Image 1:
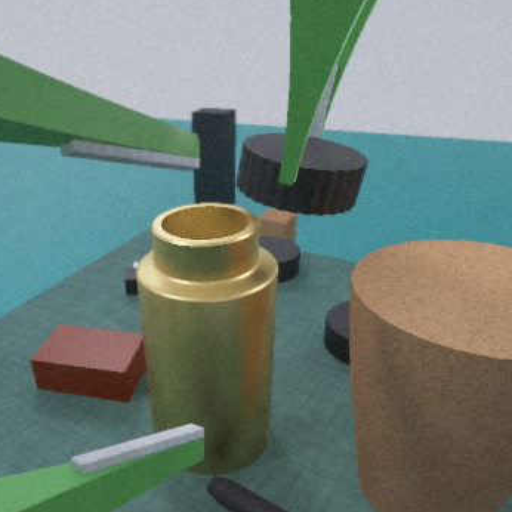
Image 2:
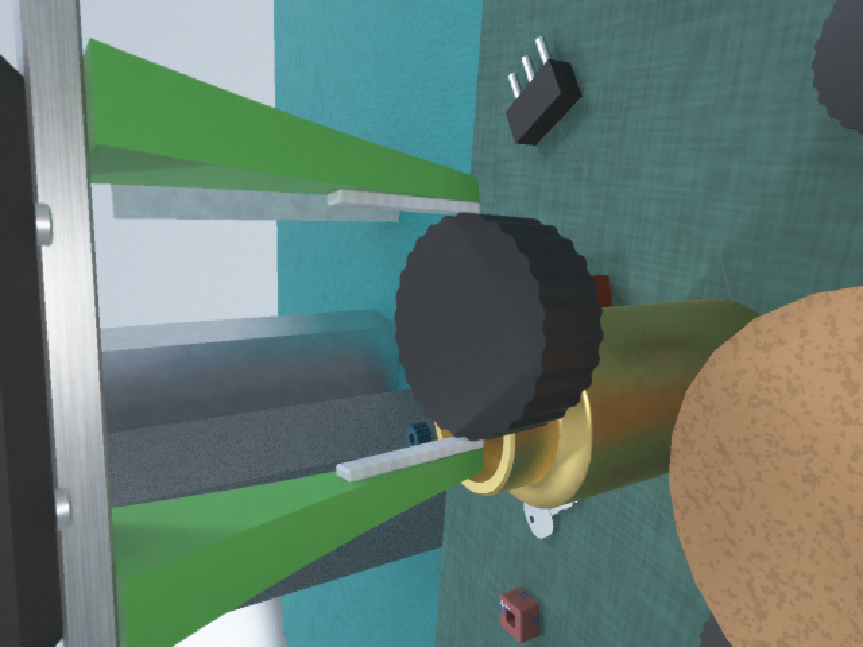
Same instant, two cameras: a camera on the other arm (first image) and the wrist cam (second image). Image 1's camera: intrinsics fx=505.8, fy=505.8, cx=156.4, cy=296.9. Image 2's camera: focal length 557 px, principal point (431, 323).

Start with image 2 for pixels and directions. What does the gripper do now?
Swing the held object's back end 9 degrees away from the camera, pivoting on its leading end. Move the held object 22.5 mm down in the image and 33.9 mm away from the camera. Then push it straight on.
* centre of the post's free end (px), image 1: (204, 221)
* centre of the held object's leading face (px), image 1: (294, 191)
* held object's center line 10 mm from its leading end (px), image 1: (300, 167)
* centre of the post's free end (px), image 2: (467, 421)
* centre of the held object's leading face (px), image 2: (514, 323)
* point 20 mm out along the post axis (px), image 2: (403, 433)
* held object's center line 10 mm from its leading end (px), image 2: (482, 325)
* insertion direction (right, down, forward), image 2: [0.88, -0.08, 0.47]
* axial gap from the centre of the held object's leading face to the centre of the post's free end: 4.0 mm
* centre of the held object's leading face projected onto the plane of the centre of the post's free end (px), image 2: (528, 321)
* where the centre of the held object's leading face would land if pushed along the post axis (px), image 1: (293, 201)
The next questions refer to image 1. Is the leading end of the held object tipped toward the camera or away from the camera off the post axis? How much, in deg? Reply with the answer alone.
1 degree away
